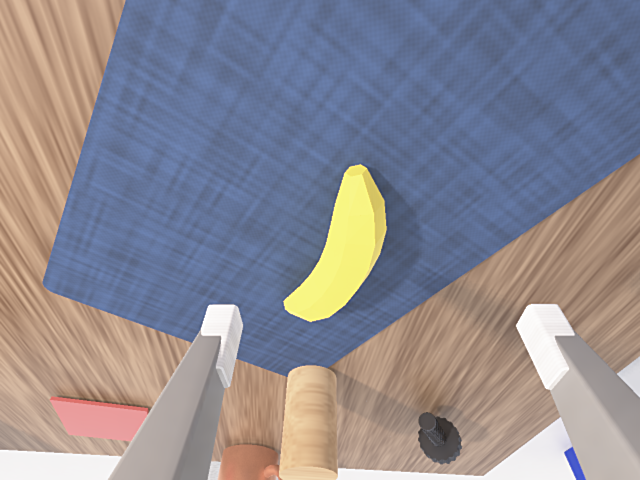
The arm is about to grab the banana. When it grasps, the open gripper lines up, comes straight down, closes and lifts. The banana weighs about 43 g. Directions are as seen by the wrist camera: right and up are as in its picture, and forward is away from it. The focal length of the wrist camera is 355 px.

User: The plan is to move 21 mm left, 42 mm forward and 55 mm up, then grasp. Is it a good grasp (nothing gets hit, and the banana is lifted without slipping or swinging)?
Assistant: No
